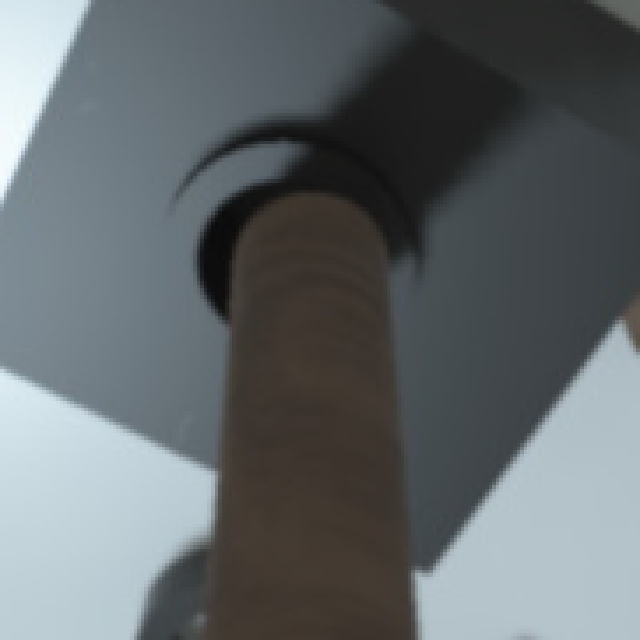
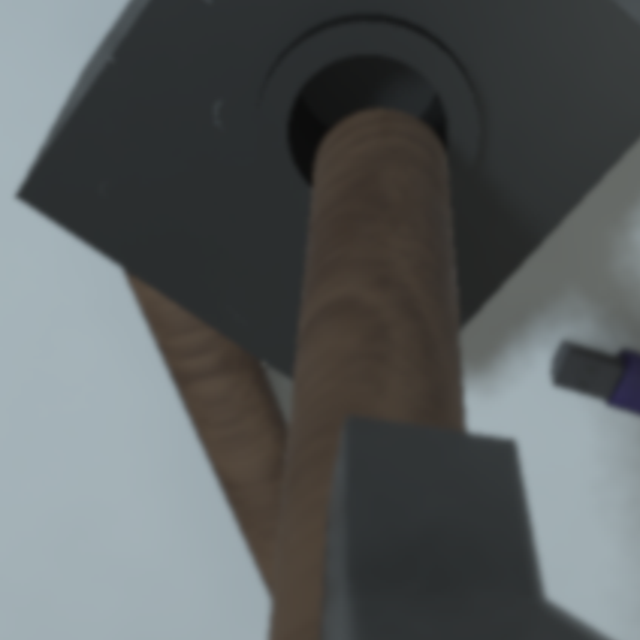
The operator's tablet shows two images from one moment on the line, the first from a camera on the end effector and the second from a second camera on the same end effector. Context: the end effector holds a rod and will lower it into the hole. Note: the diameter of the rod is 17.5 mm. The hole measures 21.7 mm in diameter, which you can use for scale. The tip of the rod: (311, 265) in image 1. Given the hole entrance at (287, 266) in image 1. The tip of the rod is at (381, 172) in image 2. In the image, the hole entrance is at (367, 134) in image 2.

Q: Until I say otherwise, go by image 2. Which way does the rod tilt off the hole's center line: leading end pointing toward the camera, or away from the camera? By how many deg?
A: toward, 3°
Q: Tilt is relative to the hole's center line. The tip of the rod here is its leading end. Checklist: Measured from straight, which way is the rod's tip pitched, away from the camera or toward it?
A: The tip is pitched 3° toward the camera.
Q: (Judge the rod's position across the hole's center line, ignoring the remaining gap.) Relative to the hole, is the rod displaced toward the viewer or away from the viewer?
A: Away from the viewer
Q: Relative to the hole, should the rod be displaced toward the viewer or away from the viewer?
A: Toward the viewer
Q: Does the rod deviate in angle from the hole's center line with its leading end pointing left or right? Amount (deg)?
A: right, 1°
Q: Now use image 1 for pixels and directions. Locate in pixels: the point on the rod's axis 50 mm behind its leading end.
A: (311, 510)
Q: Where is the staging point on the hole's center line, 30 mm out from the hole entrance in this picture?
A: (267, 393)
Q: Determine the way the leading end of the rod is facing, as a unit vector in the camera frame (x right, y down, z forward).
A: [0.00, -0.61, 0.80]
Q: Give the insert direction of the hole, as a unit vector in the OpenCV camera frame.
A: [0.06, -0.60, 0.80]
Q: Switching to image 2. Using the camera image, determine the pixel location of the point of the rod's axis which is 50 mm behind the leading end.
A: (378, 381)
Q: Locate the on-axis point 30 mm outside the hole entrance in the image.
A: (367, 227)
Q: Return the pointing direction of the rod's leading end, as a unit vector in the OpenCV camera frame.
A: [0.00, -0.61, 0.80]
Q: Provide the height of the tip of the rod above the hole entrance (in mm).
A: 5 mm
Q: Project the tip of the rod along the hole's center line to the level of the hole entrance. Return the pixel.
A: (381, 159)
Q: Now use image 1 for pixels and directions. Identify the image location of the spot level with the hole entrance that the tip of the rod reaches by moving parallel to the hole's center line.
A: (313, 248)
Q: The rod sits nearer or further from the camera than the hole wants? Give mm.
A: Nearer, 3 mm.
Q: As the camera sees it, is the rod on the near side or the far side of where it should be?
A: the near side
